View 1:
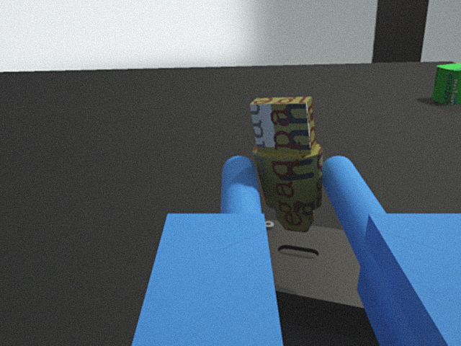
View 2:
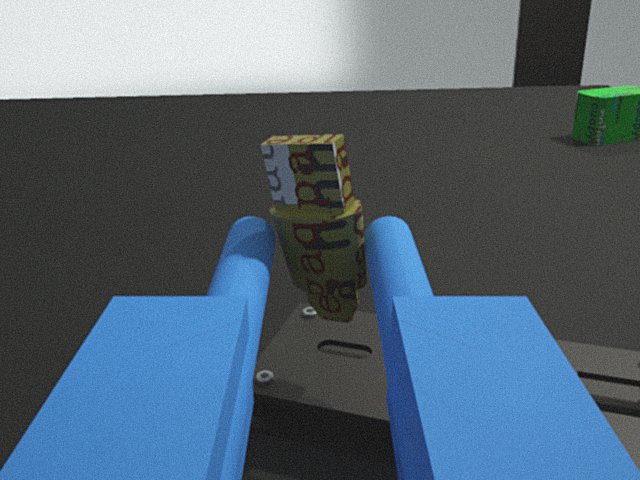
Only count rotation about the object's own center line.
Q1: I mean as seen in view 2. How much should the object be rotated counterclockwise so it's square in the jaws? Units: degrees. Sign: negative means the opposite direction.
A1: 26
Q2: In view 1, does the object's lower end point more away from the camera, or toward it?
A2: Away
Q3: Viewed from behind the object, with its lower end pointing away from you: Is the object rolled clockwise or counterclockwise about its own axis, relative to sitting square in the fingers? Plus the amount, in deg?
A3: Clockwise, 26°
